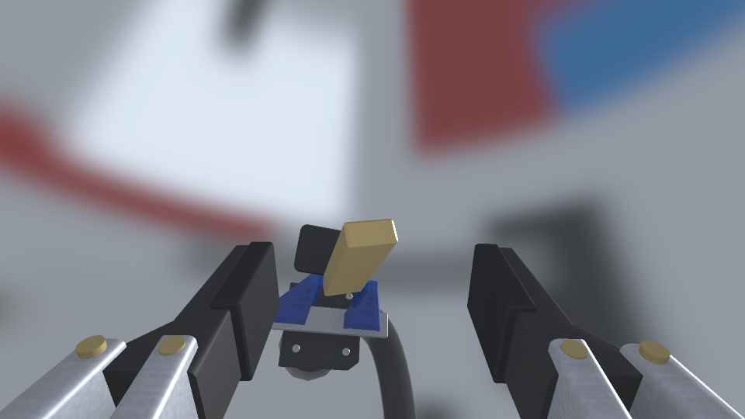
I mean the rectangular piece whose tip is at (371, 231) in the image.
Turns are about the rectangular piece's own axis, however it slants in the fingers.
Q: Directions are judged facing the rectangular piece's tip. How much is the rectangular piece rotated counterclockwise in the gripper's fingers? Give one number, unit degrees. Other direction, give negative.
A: 13.7
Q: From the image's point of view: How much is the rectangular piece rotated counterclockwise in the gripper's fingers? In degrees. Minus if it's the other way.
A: 13.7
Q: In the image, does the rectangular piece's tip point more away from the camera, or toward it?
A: toward
